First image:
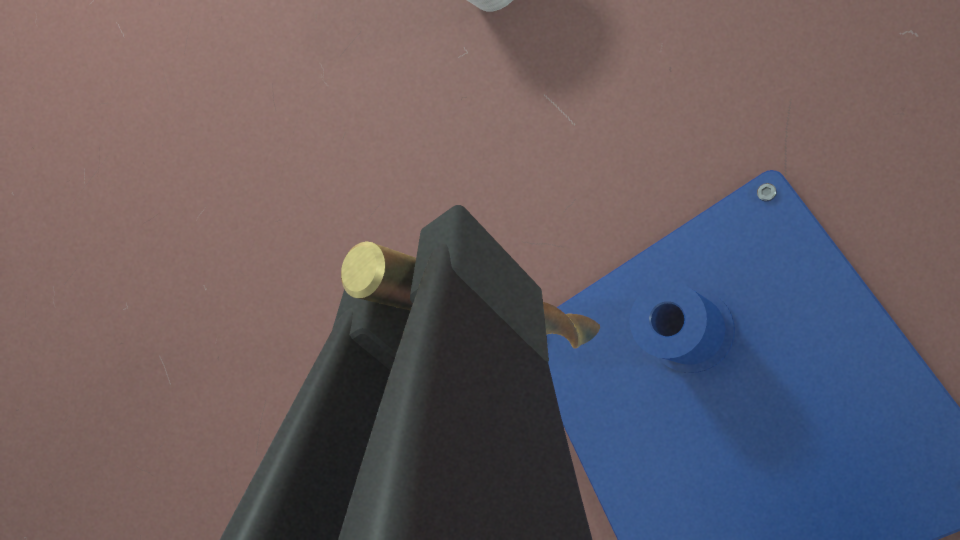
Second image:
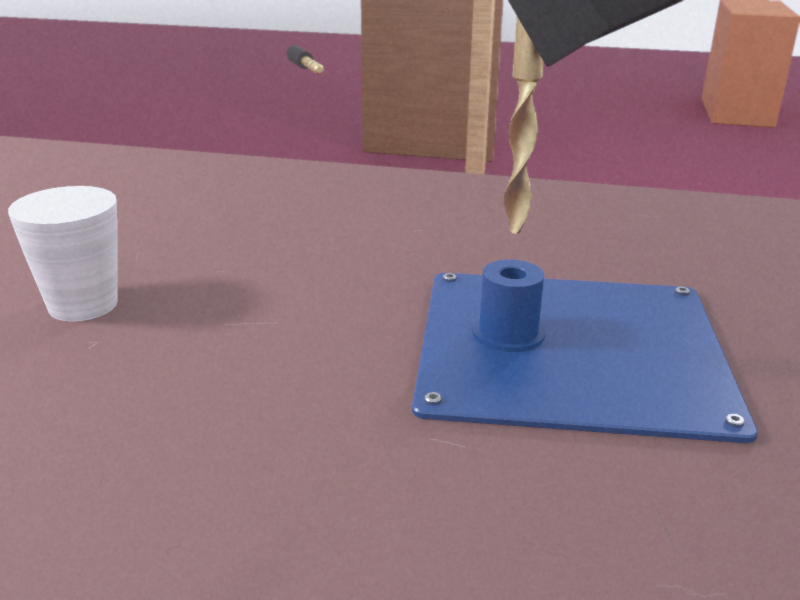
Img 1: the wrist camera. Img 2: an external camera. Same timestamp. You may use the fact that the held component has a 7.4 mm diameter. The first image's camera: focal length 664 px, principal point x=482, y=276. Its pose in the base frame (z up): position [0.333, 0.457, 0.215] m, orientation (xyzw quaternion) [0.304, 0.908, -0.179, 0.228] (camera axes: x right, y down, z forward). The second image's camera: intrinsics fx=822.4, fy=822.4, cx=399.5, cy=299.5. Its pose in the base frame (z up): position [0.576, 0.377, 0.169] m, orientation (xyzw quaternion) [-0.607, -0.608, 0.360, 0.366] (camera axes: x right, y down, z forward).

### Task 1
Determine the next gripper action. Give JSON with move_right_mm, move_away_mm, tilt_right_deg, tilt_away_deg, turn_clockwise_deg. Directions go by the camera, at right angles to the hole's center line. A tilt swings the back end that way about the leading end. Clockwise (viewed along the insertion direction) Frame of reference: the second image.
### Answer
{"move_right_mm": 0.6, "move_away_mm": 13.1, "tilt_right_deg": 0, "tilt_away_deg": 0, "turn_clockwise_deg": 0}
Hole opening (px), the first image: x=667, y=319
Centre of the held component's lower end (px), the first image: x=586, y=334
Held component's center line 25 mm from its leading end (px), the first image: x=534, y=319
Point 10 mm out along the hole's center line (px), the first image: x=653, y=313
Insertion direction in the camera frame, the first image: [0.52, 0.19, 0.83]
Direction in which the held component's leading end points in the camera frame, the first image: [0.52, 0.19, 0.83]
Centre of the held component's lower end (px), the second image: x=515, y=228
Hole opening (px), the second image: x=513, y=272
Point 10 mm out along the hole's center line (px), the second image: x=516, y=241
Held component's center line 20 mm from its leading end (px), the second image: x=520, y=157
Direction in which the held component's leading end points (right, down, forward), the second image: [-0.01, 0.88, 0.47]
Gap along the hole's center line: 19.8 mm
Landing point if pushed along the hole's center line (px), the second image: x=509, y=292
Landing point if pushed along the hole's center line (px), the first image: x=618, y=343
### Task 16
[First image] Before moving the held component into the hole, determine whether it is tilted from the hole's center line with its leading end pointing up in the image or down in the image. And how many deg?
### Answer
0°
